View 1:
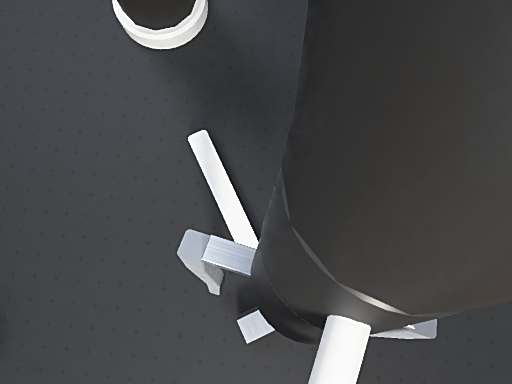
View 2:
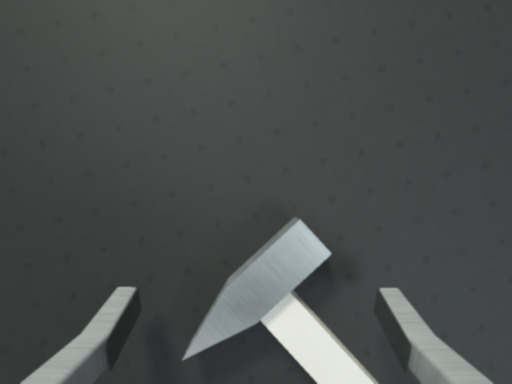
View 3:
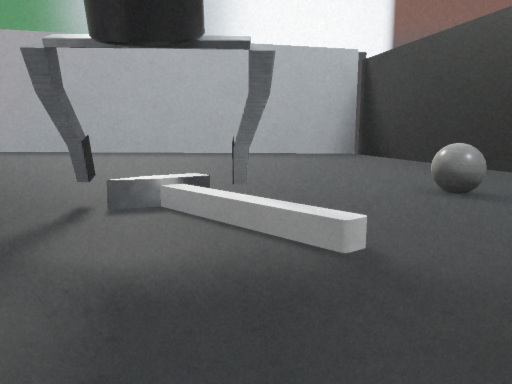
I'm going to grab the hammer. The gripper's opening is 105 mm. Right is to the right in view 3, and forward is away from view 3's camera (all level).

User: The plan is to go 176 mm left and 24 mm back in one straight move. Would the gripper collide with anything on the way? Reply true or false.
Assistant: true
